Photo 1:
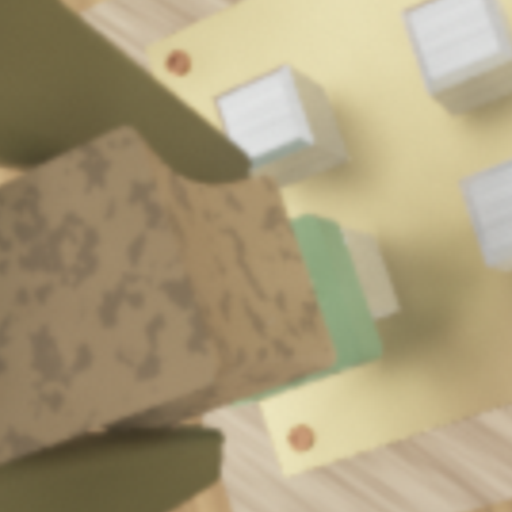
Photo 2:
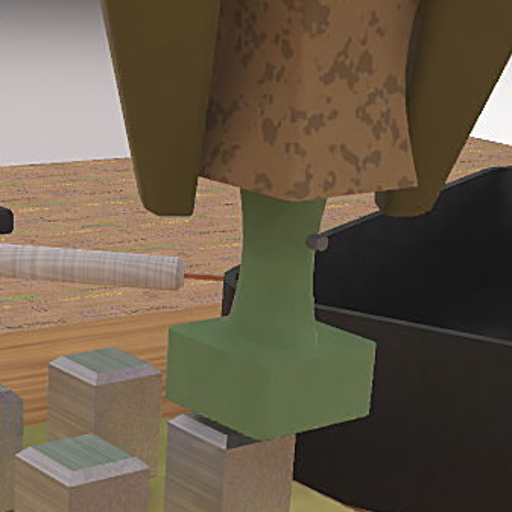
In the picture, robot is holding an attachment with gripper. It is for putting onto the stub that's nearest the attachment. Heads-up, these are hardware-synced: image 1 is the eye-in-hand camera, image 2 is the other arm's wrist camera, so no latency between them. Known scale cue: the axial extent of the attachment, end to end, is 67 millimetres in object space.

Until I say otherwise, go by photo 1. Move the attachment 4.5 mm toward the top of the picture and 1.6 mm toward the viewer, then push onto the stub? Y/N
Yes. It's already straight, so go ahead.
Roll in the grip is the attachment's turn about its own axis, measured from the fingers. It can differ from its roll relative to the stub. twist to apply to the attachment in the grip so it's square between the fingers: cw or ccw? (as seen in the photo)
cw
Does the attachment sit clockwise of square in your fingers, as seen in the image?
No
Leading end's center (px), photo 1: (296,311)
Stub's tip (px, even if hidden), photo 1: (312,282)
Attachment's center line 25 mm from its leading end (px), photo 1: (228,310)
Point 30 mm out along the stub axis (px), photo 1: (232,275)
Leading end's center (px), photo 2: (266,406)
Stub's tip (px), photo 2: (232,418)
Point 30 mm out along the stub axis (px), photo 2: (245,217)
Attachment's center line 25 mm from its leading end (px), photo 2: (278,238)
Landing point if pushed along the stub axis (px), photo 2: (264,420)
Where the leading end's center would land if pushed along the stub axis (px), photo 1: (301,311)
